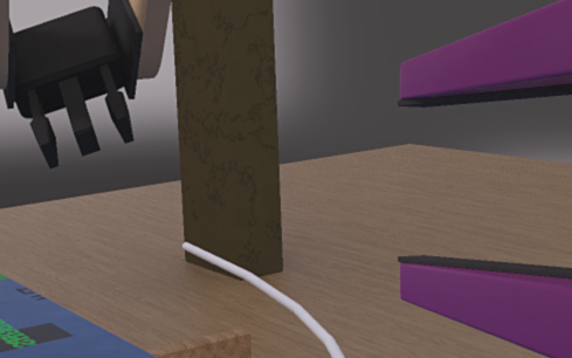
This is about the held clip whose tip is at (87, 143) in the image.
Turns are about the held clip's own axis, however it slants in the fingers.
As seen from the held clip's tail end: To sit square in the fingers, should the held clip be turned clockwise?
No

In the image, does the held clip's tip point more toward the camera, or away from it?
Toward
